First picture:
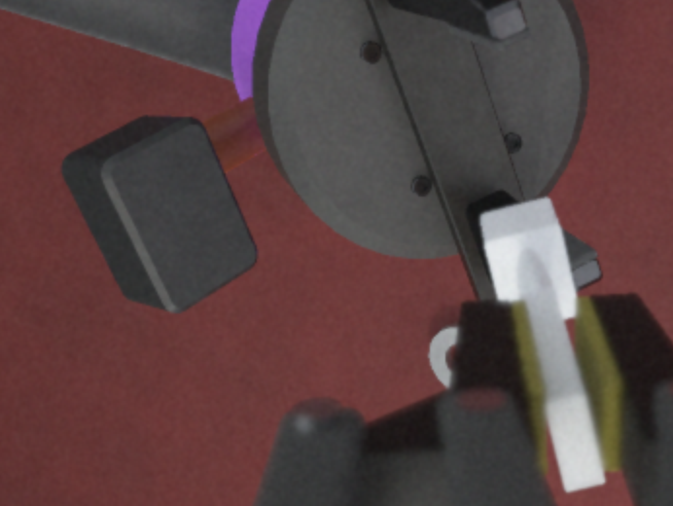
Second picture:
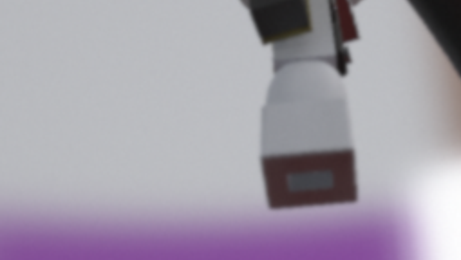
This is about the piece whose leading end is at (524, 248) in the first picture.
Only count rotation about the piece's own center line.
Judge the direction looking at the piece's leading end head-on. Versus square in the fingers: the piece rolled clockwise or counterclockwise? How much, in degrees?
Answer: clockwise, 12°
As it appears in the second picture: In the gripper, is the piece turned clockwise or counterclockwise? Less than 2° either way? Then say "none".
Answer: clockwise
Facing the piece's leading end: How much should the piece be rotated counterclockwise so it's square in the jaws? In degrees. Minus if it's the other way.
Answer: 12
